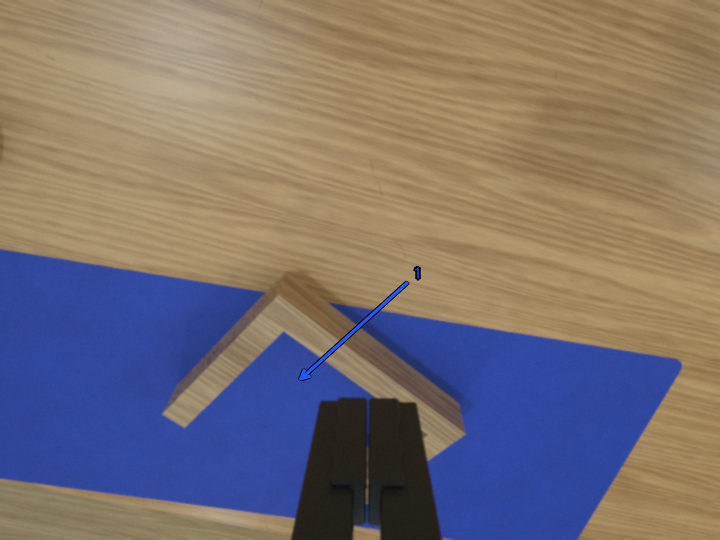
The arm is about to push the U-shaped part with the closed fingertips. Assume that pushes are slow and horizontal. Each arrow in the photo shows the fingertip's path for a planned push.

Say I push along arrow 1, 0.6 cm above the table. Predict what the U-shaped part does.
It slides, and turns counterclockwise by about 25° (seen from above).

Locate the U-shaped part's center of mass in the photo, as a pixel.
[333, 394]
